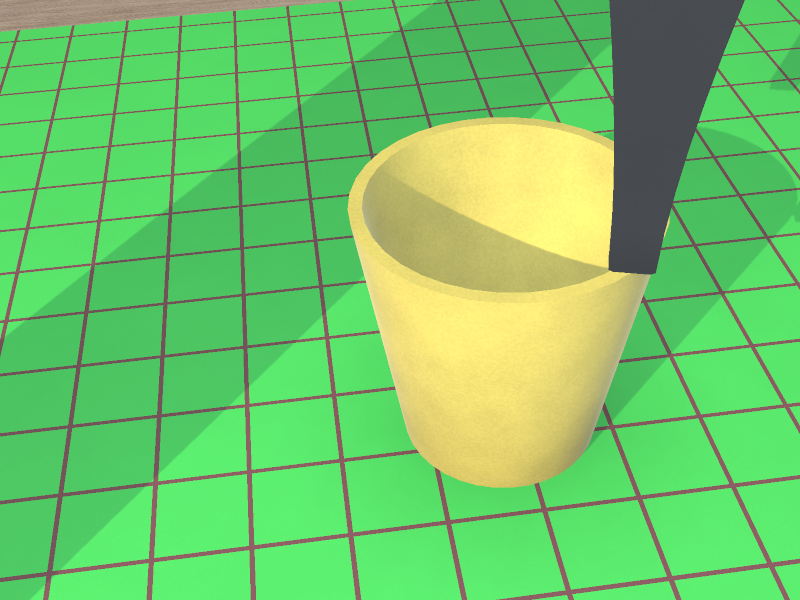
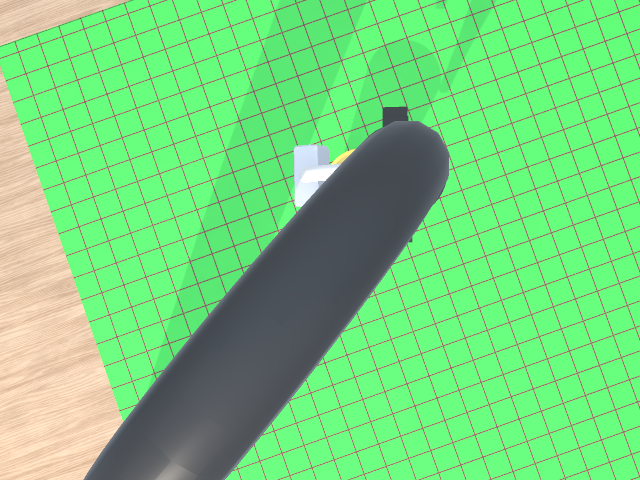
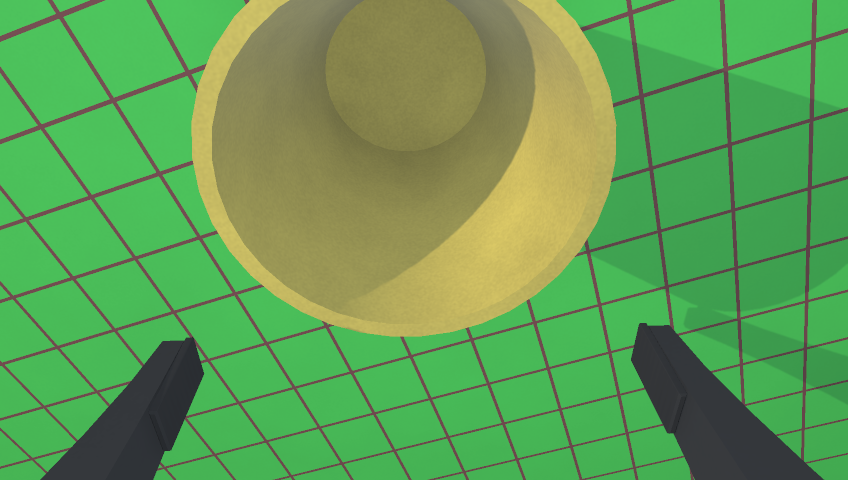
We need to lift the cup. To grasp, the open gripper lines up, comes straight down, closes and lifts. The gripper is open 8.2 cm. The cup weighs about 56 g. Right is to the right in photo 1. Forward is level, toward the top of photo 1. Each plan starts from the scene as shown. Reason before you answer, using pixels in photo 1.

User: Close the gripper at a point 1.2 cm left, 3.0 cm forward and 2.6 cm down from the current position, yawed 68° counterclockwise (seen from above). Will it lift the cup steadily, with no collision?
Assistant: Open fingertips: (427, 137) and (707, 218)
Their height above the table: 6.5 cm
Way in: clear.
The fingers overlap it by 1.1 cm from their tips.
They meet a corner or a slope.
That's too steep for friction to hold.
Answer: No.

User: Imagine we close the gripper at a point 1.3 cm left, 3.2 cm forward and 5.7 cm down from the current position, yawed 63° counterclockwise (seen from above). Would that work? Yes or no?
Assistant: Open fingertips: (433, 214) and (680, 313)
Their height above the table: 3.4 cm
Way in: clear.
The fingers overlap it by 4.2 cm from their tips.
They meet a corner or a slope.
That's too steep for friction to hold.
Answer: No
